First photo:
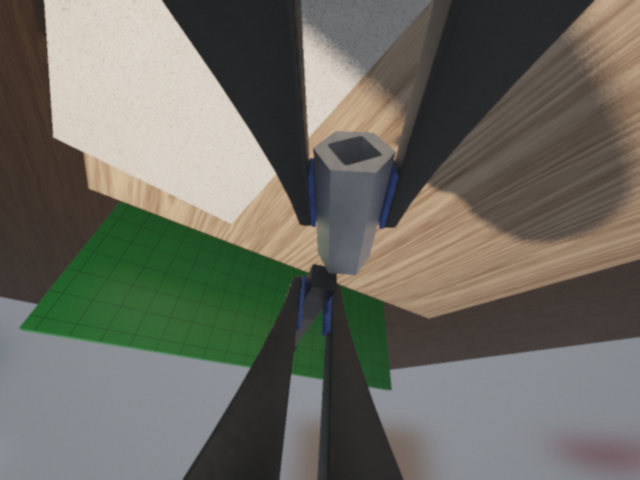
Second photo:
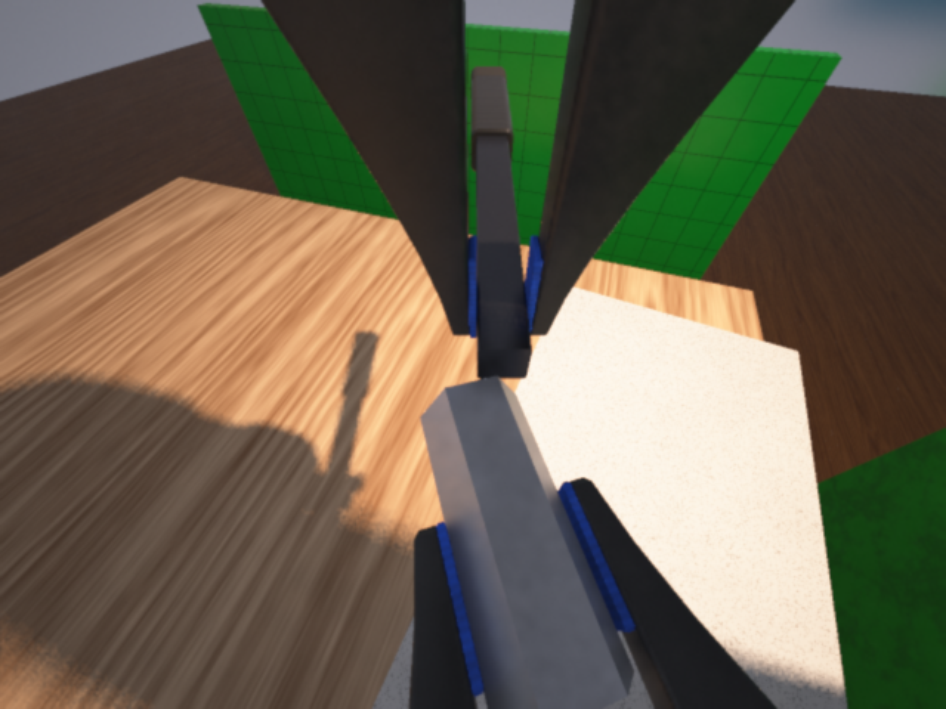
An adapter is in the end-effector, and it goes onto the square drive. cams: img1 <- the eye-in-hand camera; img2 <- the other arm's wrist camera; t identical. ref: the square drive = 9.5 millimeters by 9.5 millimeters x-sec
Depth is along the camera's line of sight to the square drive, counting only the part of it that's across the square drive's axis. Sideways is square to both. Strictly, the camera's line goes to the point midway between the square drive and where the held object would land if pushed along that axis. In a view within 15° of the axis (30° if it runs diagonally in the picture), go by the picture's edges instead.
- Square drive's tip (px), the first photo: (324, 277)
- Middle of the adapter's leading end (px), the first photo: (343, 255)
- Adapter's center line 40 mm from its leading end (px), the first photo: (352, 163)
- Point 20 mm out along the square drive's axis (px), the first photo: (343, 244)
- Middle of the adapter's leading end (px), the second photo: (469, 404)
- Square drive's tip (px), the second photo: (503, 365)
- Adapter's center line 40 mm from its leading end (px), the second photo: (555, 664)
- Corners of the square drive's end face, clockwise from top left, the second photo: (476, 349), (533, 349), (526, 378), (476, 378)
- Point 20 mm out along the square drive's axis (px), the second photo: (509, 478)
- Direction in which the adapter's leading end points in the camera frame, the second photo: [-0.29, -0.77, 0.57]
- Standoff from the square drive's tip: 3.2 mm
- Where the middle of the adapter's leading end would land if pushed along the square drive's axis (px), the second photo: (469, 389)
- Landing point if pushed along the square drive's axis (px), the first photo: (340, 259)
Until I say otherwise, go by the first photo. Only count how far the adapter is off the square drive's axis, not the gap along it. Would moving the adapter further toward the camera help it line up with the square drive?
Yes
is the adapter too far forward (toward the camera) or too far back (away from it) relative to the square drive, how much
too far back, 10.8 mm
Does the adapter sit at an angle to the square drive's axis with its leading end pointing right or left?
Right
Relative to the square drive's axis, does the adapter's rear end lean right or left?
Left
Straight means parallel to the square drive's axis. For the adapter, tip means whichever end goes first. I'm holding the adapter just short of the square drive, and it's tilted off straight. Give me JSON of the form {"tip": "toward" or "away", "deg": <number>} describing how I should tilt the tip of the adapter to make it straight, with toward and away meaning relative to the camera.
{"tip": "toward", "deg": 8}
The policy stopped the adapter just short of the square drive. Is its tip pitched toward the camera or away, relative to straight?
Its tip is pitched away from the camera.
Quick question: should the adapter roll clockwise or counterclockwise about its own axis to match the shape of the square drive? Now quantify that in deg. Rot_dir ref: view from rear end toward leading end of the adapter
Clockwise, 26°
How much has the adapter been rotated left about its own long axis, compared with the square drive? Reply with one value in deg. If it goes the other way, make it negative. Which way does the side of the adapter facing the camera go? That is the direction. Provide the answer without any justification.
-26
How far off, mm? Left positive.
-1.7 mm
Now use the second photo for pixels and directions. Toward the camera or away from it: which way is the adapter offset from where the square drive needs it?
Away
